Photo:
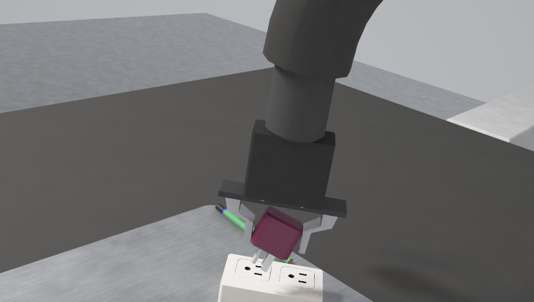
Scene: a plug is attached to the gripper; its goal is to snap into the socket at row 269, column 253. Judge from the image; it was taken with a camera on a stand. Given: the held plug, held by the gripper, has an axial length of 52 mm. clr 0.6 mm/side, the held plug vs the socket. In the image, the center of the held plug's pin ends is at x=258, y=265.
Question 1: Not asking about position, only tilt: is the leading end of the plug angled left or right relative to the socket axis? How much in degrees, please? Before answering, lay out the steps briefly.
Leading end at x=258, y=265
50 mm back along its center line: x=284, y=219
If it were straight, that would be at x=266, y=217
The difference has a component of 18.4 px right
At about 1.13 px/mm, that's 18.4 / 1.13 = 16.3 mm
Its tail end leans asin(16.3 / 50) = 19° that way, so its leading end points left
Answer: 19 degrees left
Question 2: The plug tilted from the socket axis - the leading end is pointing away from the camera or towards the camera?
towards
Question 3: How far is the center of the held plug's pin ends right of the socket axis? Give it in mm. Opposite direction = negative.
4.1
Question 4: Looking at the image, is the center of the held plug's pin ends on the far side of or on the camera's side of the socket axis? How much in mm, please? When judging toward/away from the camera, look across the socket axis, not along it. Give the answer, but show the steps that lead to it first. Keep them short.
Leading end at x=258, y=265, socket at x=253, y=269
Gap along the axis ≈ 23.5 mm
Pushed straight in, it lands at x=255, y=287
Its miss has a component of 17.2 px towards the camera
Scale that way ≈ 0.61 px/mm
Offset = 17.2 / 0.61 = 28.2 mm
Answer: 28.2 mm to the camera's side
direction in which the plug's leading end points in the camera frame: [-0.47, 0.87, 0.18]
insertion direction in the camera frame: [-0.14, 0.91, 0.38]
